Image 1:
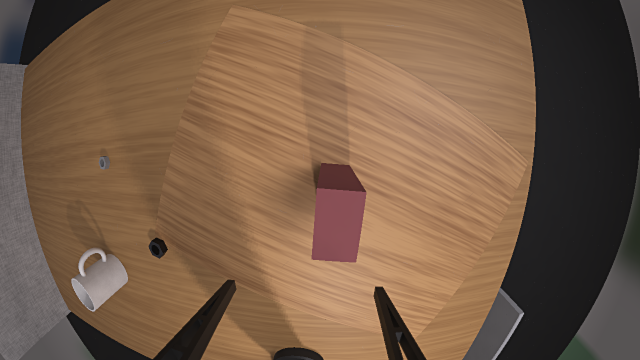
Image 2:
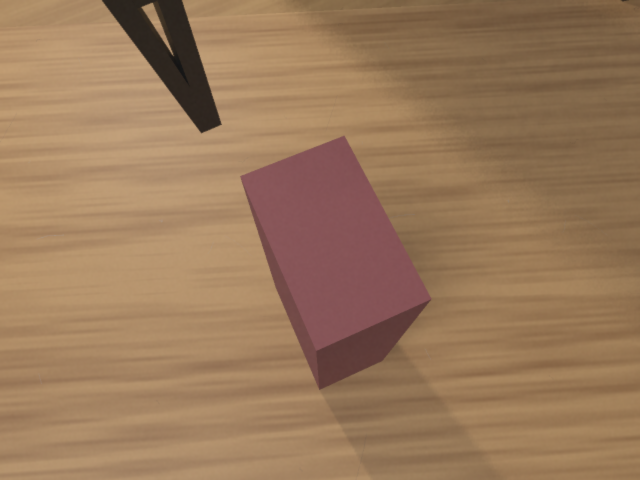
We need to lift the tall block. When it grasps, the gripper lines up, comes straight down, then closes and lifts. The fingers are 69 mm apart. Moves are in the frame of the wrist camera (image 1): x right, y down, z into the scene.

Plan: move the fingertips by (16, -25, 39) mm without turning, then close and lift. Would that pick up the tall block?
No.
